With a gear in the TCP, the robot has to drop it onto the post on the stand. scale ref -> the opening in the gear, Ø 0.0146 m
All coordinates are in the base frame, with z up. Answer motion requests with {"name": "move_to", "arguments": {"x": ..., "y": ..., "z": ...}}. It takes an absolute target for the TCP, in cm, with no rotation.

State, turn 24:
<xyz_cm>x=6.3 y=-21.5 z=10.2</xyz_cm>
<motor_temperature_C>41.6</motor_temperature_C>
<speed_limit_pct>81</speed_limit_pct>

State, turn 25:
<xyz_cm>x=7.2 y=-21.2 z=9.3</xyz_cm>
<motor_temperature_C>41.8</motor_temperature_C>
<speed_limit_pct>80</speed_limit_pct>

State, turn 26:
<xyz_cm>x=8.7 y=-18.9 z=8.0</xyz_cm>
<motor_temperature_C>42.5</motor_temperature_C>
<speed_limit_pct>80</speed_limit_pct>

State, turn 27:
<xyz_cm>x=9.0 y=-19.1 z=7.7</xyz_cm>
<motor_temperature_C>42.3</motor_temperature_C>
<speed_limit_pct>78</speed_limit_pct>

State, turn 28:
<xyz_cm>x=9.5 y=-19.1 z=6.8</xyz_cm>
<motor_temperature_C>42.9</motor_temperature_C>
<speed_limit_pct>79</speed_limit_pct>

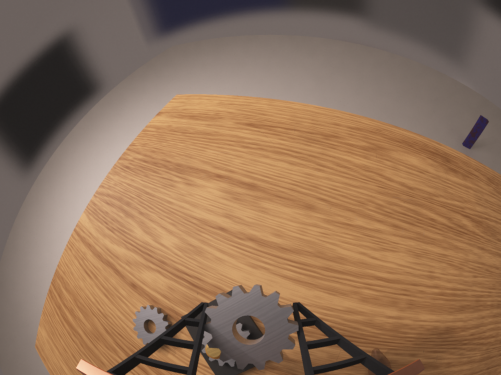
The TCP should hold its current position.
{"name": "move_to", "arguments": {"x": 9.5, "y": -19.1, "z": 6.8}}
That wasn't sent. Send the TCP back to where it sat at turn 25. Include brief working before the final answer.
Now at x=9.5 y=-19.1 z=6.8
Move by x=-2.3 y=-2.1 z=2.5
x: 9.5 - 2.3 = 7.2
y: -19.1 - 2.1 = -21.2
z: 6.8 + 2.5 = 9.3
Answer: {"name": "move_to", "arguments": {"x": 7.2, "y": -21.2, "z": 9.3}}
